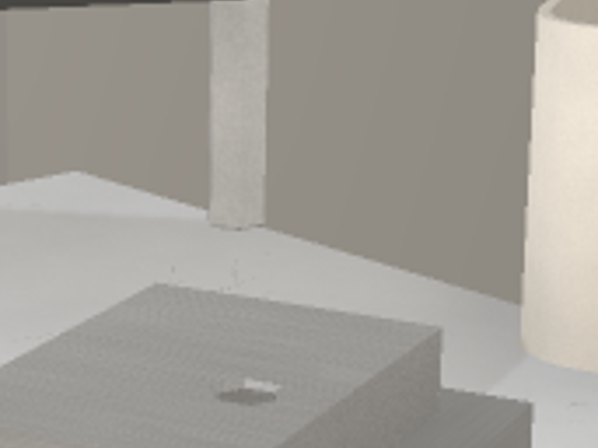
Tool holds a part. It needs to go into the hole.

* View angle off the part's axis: 75 degrees
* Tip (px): (235, 223)
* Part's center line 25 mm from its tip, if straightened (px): (238, 39)
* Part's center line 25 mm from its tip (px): (238, 39)
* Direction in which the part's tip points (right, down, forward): [0.02, 0.96, 0.29]
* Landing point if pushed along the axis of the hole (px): (232, 388)
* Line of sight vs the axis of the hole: 71 degrees
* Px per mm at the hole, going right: 7.4
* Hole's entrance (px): (247, 392)
